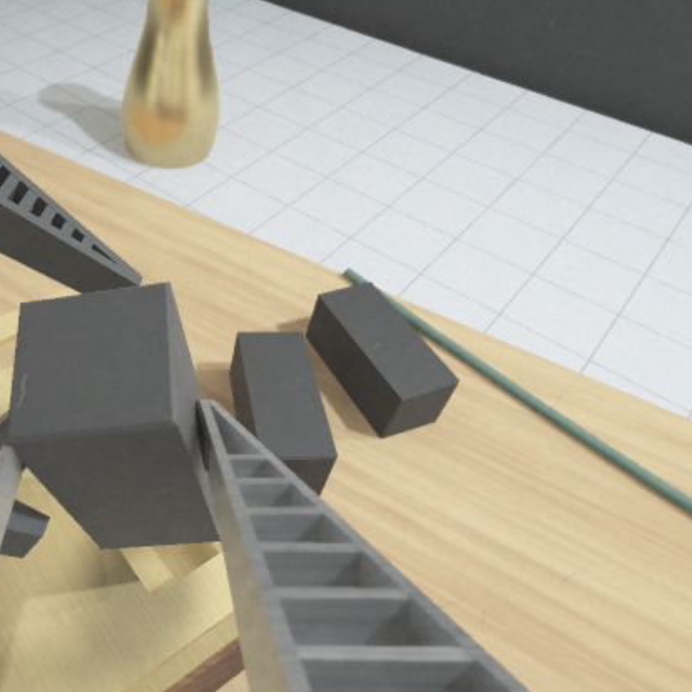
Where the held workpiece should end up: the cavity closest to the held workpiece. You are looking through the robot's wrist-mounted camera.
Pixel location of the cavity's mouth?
[166, 521]
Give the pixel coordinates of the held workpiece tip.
[158, 488]
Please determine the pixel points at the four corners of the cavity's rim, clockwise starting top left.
[91, 507], [177, 456], [243, 537], [152, 598]
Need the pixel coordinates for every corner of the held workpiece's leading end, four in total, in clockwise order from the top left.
[106, 442], [208, 432], [217, 539], [105, 547]
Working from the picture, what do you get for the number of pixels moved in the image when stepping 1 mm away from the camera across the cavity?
3.4
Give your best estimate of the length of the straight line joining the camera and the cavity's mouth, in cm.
19.1 cm
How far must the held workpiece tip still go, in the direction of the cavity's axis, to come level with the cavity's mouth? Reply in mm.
21 mm
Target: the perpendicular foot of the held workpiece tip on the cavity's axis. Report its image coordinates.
[170, 482]
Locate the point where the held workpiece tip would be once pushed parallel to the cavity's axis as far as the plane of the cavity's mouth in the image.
[154, 527]
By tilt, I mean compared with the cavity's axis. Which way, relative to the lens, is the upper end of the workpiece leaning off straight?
Toward the lens
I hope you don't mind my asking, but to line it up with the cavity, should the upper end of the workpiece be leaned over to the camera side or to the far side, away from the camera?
Far side
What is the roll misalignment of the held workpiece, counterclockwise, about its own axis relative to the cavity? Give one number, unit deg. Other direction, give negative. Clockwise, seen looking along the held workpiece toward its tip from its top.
-34
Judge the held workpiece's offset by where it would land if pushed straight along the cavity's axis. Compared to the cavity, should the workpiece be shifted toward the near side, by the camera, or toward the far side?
Toward the far side, 2 mm.
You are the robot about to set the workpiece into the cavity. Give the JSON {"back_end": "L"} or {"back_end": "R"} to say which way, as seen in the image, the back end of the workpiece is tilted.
{"back_end": "L"}
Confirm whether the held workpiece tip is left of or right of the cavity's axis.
Left
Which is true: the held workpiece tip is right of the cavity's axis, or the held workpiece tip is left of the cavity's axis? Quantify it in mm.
Left, 3 mm
